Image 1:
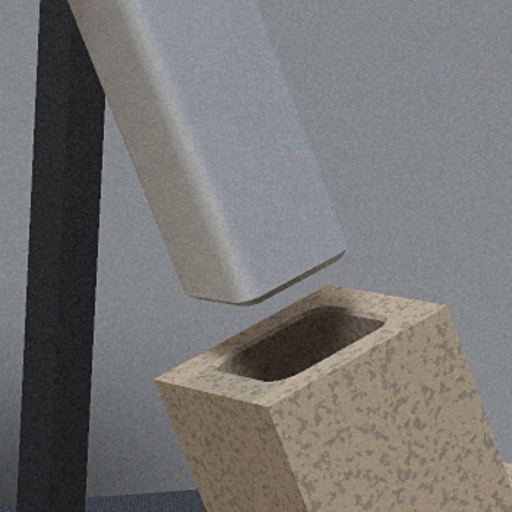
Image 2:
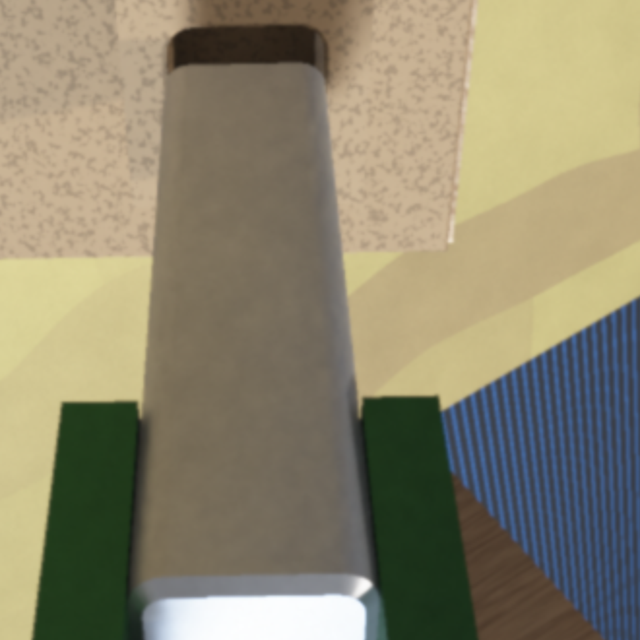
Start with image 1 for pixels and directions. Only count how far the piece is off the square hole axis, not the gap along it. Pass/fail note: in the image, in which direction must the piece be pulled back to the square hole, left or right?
Right
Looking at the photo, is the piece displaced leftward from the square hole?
Yes
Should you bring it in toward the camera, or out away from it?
In toward the camera
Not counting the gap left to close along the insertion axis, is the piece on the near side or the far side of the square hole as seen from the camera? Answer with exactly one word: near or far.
far
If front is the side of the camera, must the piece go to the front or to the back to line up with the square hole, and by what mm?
To the front, 1.2 mm.
